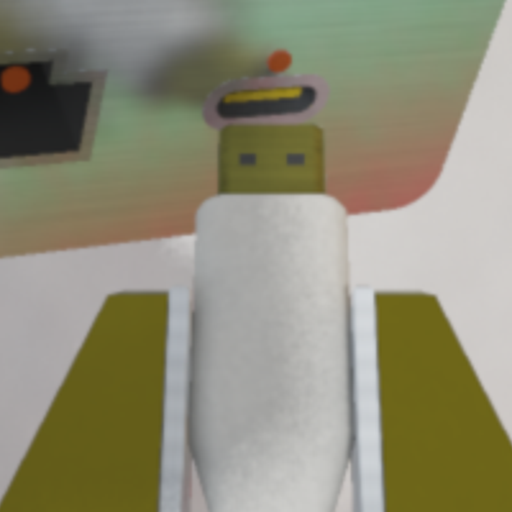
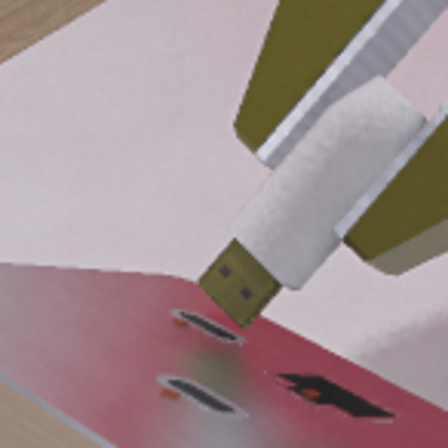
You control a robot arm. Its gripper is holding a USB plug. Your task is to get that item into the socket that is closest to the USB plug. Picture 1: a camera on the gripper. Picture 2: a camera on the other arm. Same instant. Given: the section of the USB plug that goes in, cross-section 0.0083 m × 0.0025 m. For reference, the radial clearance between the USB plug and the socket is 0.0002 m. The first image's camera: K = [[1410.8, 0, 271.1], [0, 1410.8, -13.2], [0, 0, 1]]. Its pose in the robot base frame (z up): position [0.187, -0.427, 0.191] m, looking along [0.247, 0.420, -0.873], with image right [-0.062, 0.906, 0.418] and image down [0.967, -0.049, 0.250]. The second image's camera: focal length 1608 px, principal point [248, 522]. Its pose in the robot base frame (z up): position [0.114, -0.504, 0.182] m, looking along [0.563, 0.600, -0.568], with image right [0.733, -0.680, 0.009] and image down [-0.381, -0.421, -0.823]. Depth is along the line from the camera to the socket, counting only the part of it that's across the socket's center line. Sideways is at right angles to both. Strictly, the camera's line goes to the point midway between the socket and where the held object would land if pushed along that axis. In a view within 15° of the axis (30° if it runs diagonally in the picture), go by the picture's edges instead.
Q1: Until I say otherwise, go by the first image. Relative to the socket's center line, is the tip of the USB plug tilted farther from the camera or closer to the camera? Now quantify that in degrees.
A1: closer, 6°

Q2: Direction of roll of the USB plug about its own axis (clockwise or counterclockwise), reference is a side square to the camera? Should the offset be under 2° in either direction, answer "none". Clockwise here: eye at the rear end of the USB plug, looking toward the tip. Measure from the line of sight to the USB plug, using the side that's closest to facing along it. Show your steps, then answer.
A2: Across its tip, its midline runs from [219, 130] to [323, 130]
Square to the camera, that would run from [219, 130] to [323, 130]
So it's rolled about 0°
So: none

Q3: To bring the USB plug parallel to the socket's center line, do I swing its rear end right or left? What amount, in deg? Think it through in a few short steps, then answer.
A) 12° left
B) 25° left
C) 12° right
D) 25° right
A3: Tip at [271, 130]
20 mm back along its center line: [271, 375]
If it were straight, that would be at [379, 322]
The difference has a component of 122.0 px left
At about 14.57 px/mm, that's 122.0 / 14.57 = 8.4 mm
Its rear end leans asin(8.4 / 20) = 25° that way, so its tip points right
So: D

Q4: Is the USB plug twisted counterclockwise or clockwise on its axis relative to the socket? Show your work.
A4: Across its tip, its midline runs from [219, 130] to [323, 130]
Matched to the socket, that would run from [220, 122] to [321, 138]
So it's rolled about 16° counterclockwise
So: counterclockwise
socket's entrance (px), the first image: [266, 101]
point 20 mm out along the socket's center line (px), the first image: [371, 285]
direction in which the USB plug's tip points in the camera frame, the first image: [0.00, -0.79, 0.61]
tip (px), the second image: [220, 305]
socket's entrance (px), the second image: [207, 326]
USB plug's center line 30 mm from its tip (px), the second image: [399, 101]
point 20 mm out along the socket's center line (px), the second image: [254, 154]
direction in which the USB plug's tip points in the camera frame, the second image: [-0.66, 0.71, 0.24]
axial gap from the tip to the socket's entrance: 2.7 mm
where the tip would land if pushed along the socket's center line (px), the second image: [214, 328]
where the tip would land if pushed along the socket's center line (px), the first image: [259, 108]

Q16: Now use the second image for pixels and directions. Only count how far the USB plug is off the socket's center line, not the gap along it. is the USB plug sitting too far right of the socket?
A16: yes

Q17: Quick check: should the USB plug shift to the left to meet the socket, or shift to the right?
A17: It should shift to the left.
